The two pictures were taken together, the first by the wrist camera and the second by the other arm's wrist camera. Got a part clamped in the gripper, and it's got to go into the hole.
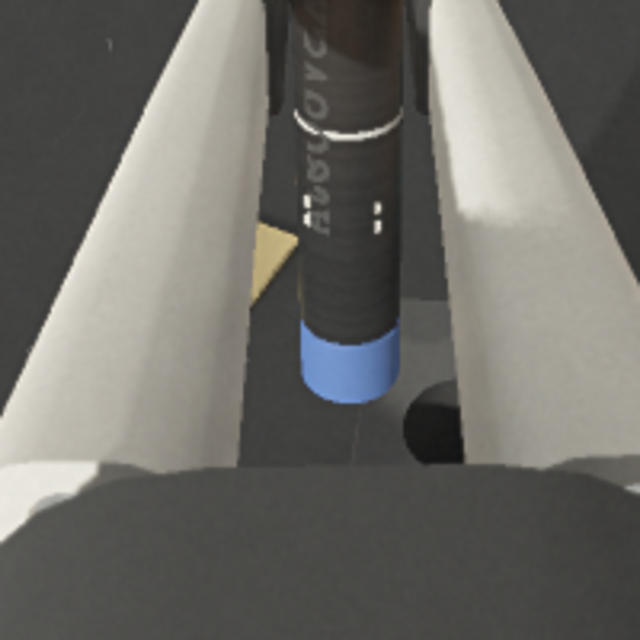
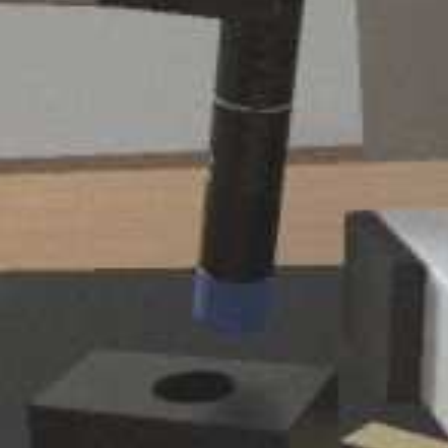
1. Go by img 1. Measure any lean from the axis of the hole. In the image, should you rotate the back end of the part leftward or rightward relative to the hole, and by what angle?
Leftward, 7°
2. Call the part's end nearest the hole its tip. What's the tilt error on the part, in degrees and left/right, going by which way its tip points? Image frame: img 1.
7° left
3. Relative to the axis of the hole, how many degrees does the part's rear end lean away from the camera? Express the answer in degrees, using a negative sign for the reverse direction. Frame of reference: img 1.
10
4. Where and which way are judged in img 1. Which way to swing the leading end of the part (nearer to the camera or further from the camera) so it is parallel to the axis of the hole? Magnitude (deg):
Further, 10 degrees
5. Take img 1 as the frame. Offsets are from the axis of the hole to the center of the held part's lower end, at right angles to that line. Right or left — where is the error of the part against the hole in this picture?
Left
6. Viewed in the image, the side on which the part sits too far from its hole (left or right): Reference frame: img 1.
Left
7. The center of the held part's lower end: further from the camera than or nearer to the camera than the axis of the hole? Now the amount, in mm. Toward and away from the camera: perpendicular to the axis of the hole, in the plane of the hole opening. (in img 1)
Further, 7.1 mm
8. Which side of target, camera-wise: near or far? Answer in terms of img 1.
Far.
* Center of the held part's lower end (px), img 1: [350, 371]
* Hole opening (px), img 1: [456, 425]
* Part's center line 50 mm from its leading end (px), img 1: [348, 131]
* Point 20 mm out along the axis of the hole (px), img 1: [449, 354]
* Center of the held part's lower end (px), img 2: [230, 318]
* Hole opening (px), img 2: [194, 386]
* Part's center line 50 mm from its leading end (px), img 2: [251, 116]
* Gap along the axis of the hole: 9.9 mm
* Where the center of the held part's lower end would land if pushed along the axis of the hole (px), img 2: [233, 358]
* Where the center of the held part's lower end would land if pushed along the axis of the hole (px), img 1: [356, 405]
